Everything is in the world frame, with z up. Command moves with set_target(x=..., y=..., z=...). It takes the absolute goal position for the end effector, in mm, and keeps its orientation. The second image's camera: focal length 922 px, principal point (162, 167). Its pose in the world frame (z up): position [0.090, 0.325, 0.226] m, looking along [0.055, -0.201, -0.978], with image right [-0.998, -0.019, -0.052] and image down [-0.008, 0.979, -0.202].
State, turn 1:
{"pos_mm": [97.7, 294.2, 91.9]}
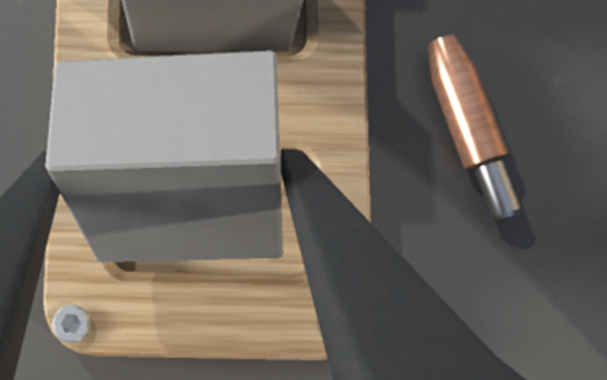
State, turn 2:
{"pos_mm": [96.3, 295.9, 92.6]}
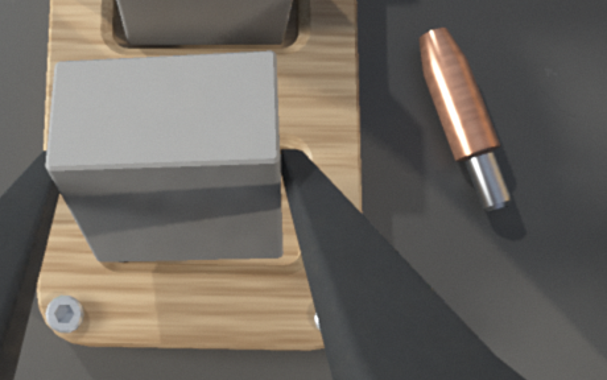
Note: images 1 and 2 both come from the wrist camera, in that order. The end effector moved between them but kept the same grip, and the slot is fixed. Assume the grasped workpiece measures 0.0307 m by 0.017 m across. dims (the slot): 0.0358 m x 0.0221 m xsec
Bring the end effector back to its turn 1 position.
set_target(x=97.7, y=294.2, z=91.9)
